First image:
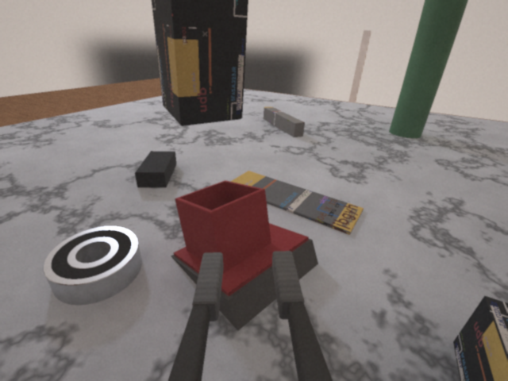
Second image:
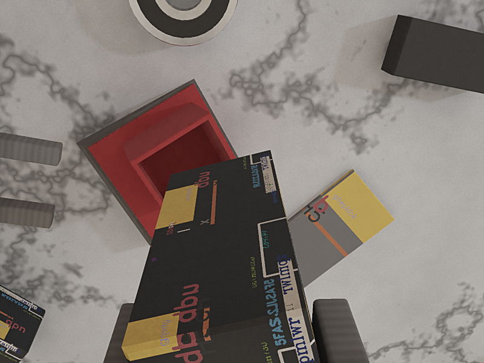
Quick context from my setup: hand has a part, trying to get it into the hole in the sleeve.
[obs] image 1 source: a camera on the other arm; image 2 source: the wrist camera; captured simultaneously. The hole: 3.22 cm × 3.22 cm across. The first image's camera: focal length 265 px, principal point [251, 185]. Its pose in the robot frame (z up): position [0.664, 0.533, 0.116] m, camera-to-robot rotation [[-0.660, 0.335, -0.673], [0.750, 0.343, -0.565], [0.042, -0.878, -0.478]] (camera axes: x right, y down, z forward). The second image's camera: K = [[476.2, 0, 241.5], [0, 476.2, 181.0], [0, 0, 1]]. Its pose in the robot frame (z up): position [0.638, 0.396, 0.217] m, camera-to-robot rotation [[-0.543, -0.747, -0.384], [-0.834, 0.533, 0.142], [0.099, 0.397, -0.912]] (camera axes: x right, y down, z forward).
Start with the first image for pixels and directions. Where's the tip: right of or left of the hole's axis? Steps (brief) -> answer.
Tip at [201, 113], hole at [219, 193]
Gap along the axis ≈ 43.7 mm
Pushed straight in, it lands at [215, 192]
Its miss has a component of 3.2 px left
Scale that way ≈ 1.8 px/mm
Offset = 3.2 / 1.8 = 1.8 mm
=> Left
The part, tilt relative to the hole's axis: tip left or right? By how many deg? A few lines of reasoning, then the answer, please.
Tip at [201, 113]
30 mm back along its center line: [199, 48]
If it were straight, that would be at [189, 49]
The difference has a component of 9.3 px right
At about 2.16 px/mm, that's 9.3 / 2.16 = 4.3 mm
Its tail end leans asin(4.3 / 30) = 8° that way, so its tip points left
=> Left, 8°
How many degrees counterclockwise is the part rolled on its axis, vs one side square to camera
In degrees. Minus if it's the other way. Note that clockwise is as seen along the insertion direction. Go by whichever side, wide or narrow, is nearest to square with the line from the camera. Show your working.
Across its tip, its midline runs from [172, 116] to [227, 110]
Square to the camera, that would run from [171, 112] to [230, 113]
So it's rolled about 20° counterclockwise
=> +20
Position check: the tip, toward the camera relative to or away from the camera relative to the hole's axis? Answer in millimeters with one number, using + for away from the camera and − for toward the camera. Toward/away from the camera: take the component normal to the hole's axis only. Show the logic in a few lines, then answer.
The first image: tip at [201, 113], hole at [219, 193]
The second image: tip at [233, 205], hole at [193, 175]
Let g be the gap along the axis, d the offset away from the first image's camera, and s the offset to the right in the first image
s ≈ -1.8 mm
In the first image it looks 42.3 mm out along the axis: 0.95 g + 0.32 d = 42.3
In the second image it looks 3.3 mm across the axis (right is positive): 0.77 d - 0.64 s = 3.3
Solving: g = 43.6 mm, d = 2.8 mm
=> +2.8
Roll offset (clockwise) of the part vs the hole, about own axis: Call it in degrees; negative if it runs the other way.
+13
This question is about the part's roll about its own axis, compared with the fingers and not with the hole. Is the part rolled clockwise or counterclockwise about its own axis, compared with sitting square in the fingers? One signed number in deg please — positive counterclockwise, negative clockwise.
+14
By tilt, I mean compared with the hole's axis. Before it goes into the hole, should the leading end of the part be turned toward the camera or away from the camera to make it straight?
toward
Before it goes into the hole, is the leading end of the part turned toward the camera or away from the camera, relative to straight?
away
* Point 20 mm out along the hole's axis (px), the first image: [213, 158]
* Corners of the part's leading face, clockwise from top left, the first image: [165, 107], [216, 103], [240, 119], [181, 126]
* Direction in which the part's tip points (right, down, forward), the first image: [-0.07, 0.84, 0.54]
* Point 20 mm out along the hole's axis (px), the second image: [205, 189]
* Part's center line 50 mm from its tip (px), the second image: [234, 308]
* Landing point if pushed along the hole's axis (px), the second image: [200, 170]
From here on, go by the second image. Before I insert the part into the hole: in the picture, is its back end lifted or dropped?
Dropped
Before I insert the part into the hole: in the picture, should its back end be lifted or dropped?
Lifted
